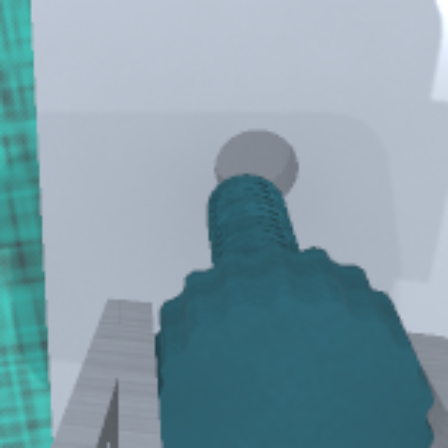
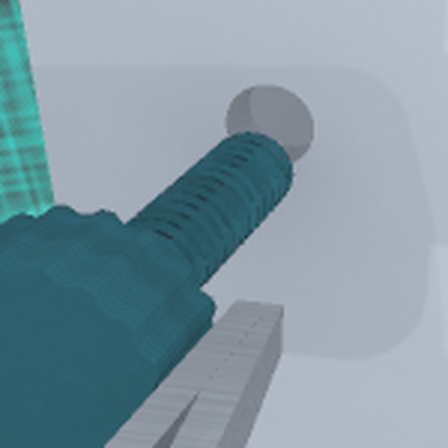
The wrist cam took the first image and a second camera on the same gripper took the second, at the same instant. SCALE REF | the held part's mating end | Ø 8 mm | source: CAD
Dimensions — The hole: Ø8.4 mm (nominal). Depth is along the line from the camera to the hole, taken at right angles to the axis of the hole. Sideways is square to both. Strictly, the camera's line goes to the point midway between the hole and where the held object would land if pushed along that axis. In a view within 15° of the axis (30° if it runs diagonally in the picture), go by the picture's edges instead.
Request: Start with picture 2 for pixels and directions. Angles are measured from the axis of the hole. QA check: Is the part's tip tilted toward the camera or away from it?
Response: The tip is tilted 2° toward the camera.
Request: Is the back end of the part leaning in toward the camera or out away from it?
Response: away
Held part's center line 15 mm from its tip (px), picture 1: [264, 299]
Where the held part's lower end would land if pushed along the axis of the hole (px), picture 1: [243, 202]
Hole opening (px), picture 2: [269, 126]
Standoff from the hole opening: 1 mm
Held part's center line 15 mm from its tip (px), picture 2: [153, 266]
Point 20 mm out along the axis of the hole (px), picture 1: [293, 282]
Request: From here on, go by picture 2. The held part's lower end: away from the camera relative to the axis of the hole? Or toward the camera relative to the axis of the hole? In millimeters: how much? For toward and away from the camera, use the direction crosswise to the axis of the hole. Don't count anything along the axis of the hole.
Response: 3 mm away
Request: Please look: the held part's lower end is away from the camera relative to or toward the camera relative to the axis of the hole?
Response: Away
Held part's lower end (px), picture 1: [245, 208]
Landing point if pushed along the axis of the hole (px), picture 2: [261, 161]
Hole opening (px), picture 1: [256, 168]
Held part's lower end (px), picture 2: [254, 168]
